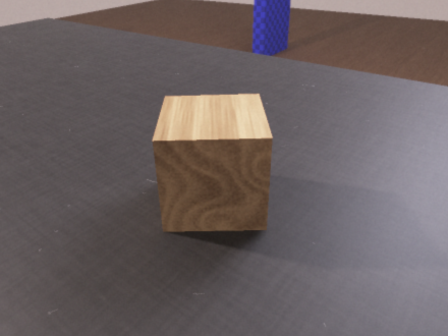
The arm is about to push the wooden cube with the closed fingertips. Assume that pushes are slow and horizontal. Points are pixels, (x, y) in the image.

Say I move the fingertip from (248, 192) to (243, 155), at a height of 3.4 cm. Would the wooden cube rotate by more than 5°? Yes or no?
Yes
